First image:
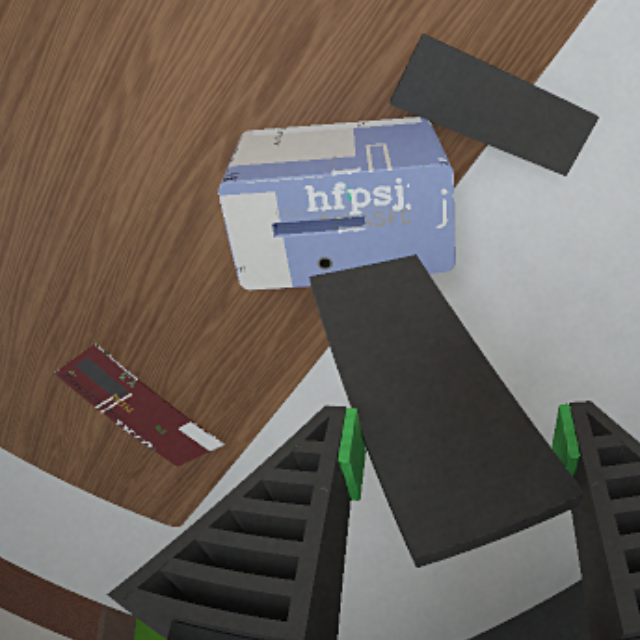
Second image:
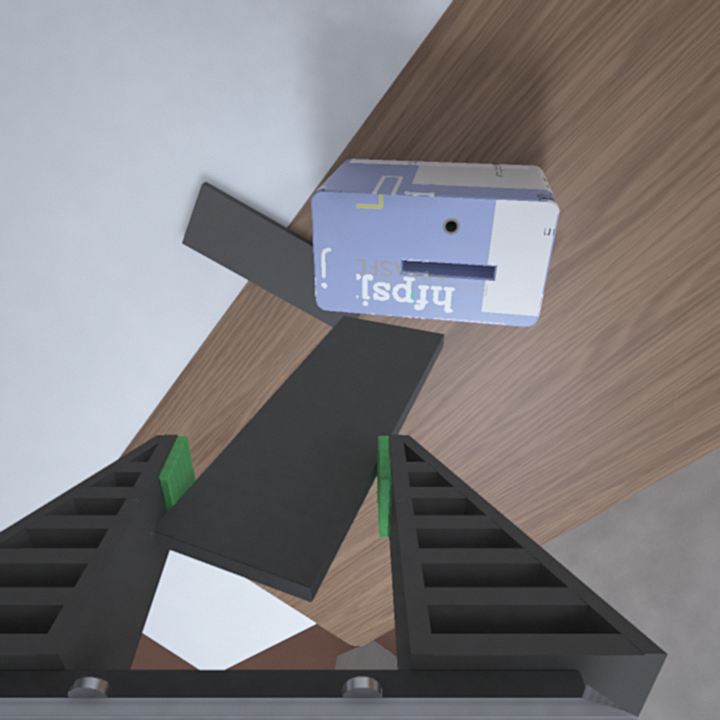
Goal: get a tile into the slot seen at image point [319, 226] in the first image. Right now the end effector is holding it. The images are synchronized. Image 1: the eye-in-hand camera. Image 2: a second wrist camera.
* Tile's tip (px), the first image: (364, 271)
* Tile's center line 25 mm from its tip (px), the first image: (386, 317)
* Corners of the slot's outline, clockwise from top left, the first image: (273, 224), (364, 217), (365, 228), (275, 236)
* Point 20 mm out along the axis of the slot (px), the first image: (318, 255)
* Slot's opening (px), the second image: (447, 269)
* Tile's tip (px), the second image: (392, 330)
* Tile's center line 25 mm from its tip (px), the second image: (365, 368)
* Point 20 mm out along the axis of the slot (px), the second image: (444, 291)
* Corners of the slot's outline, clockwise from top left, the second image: (401, 260), (495, 266), (493, 279), (400, 273)
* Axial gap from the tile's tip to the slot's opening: 41 mm
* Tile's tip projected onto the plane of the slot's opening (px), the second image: (405, 281)
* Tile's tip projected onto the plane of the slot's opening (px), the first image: (358, 210)
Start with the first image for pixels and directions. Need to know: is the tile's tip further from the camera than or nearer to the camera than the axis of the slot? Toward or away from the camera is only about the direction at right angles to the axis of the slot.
Nearer
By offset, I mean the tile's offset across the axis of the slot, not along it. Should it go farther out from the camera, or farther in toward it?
Farther out from the camera, 7 mm.
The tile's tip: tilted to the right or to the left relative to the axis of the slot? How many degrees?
11° left
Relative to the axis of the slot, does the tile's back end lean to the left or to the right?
Right
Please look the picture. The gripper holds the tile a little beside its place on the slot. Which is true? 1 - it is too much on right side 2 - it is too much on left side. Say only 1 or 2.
1
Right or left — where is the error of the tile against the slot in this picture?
Right
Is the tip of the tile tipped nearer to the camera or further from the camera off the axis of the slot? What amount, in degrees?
1° further
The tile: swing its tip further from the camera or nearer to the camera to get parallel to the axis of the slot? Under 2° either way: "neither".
neither
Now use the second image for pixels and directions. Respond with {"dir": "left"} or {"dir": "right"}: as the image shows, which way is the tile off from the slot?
{"dir": "left"}
